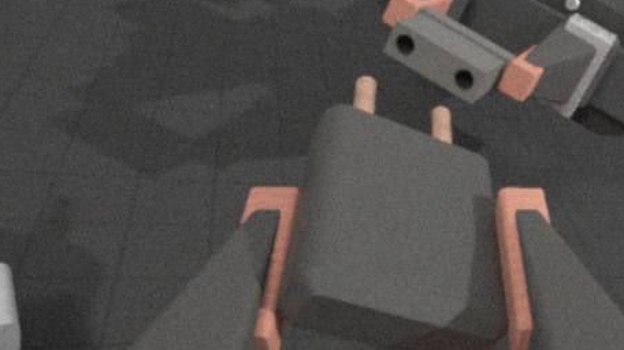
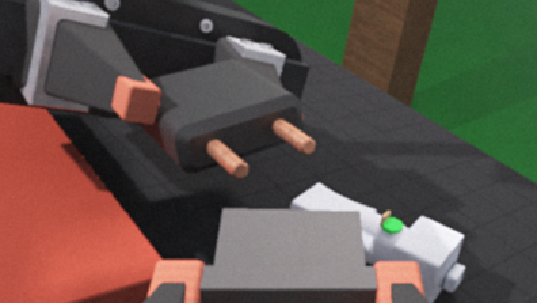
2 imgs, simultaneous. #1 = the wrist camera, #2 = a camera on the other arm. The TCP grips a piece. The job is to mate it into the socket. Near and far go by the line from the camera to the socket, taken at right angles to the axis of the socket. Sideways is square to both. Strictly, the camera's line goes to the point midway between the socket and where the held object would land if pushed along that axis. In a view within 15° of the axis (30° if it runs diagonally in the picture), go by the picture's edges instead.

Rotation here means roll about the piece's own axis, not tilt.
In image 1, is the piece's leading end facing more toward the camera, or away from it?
away
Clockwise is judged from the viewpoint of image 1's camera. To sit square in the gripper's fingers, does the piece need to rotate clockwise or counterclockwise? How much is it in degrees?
25° counterclockwise
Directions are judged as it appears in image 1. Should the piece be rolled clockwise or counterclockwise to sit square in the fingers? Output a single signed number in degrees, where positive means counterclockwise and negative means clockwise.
25
